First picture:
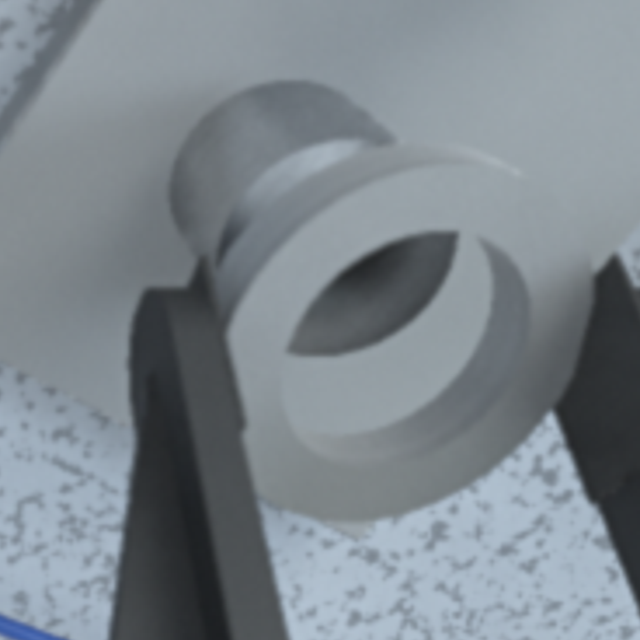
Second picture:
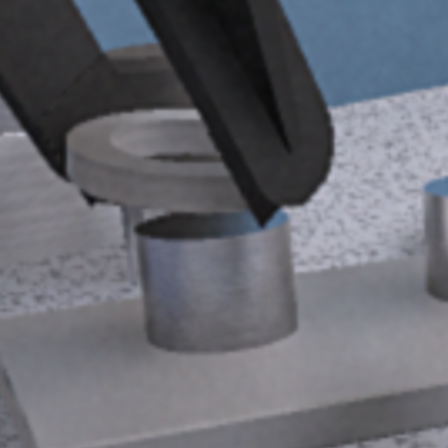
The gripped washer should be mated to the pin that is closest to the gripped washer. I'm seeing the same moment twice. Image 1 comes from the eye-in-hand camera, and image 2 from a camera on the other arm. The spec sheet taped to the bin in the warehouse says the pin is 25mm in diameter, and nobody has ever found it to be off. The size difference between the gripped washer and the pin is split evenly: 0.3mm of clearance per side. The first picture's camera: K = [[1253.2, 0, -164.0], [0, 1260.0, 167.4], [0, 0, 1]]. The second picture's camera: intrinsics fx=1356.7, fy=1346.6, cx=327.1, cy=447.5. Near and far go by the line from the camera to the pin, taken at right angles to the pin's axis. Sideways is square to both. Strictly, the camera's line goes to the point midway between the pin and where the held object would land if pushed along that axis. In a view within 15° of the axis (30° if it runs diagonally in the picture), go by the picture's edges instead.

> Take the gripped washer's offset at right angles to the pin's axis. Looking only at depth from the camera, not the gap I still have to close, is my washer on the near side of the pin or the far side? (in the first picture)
It's on the far side.
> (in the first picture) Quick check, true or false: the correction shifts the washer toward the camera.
True
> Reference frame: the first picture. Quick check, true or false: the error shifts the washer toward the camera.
False
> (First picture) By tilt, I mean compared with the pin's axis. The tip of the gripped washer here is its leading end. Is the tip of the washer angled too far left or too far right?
Too far left
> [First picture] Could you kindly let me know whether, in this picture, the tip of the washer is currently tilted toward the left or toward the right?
The tip is tilted toward the left.
